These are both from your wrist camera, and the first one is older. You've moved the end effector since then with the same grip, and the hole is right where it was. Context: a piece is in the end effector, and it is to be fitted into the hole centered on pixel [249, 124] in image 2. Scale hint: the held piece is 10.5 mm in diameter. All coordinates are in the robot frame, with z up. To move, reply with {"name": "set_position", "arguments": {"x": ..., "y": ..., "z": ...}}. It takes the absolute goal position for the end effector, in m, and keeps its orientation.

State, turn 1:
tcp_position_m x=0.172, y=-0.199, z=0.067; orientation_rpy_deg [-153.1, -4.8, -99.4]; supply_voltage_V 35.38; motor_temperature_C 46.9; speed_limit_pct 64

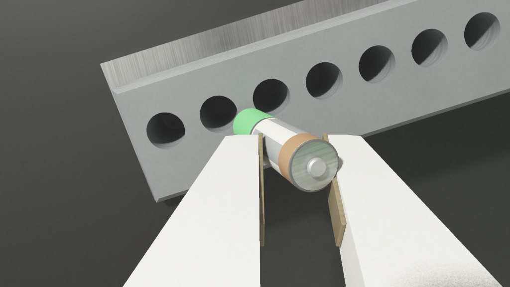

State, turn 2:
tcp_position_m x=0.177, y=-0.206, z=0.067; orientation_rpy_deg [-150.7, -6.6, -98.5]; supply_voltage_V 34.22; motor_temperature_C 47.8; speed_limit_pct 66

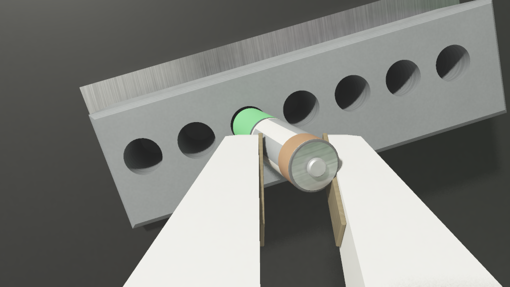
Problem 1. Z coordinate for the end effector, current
0.067 m

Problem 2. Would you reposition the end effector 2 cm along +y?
{"name": "set_position", "arguments": {"x": 0.177, "y": -0.186, "z": 0.067}}

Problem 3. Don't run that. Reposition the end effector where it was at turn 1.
{"name": "set_position", "arguments": {"x": 0.172, "y": -0.199, "z": 0.067}}
